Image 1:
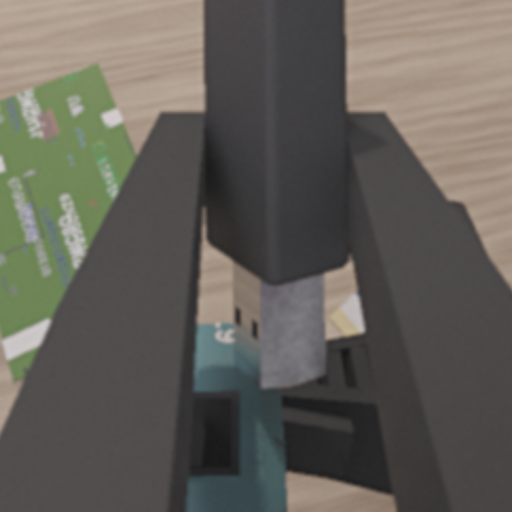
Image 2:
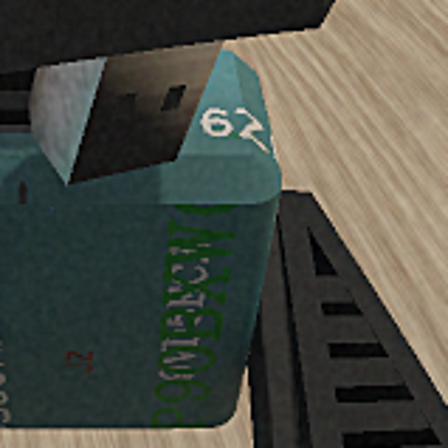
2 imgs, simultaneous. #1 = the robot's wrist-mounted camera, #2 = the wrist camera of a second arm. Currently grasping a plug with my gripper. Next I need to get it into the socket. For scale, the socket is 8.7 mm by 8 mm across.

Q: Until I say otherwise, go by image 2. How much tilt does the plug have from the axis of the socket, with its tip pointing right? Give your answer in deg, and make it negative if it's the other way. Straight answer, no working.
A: -14
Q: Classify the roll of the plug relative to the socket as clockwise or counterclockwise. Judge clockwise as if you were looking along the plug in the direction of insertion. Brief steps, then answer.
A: Across its tip, its midline runs from (37, 147) to (144, 126)
Matched to the socket, that would run from (29, 124) to (154, 148)
So it's rolled about 31° counterclockwise
Final answer: counterclockwise
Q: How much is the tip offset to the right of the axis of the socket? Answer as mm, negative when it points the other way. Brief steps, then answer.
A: Tip at (92, 136), socket at (22, 90)
Gap along the axis ≈ 2.9 mm
Pushed straight in, it lands at (92, 171)
Its miss has a component of 67.3 px right
Scale that way ≈ 14.65 px/mm
Offset = 67.3 / 14.65 = 4.6 mm
Final answer: 4.6
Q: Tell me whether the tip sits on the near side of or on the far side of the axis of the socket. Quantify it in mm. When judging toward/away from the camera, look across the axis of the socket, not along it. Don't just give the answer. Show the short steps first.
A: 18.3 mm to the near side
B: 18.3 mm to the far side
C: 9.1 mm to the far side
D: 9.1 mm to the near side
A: Image 2: tip at (92, 136), socket at (22, 90)
Image 1: tip at (276, 368), socket at (192, 431)
Let g be the gap along the axis, d the offset away from image 2's camera, and s the offset to the right in image 2
s ≈ 4.6 mm
In image 2 it looks -3.1 mm out along the axis: 0.81 g + 0.59 d - 0.03 s = -3.1
In image 1 it looks 9.2 mm across the axis (right is positive): -1.0 d + 0.03 s = 9.2
Solving: g = 2.9 mm, d = -9.1 mm
Final answer: D
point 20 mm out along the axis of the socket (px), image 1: (186, 256)
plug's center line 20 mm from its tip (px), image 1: (273, 179)
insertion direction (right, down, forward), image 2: [-0.01, 0.69, 0.72]
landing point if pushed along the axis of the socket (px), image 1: (276, 392)
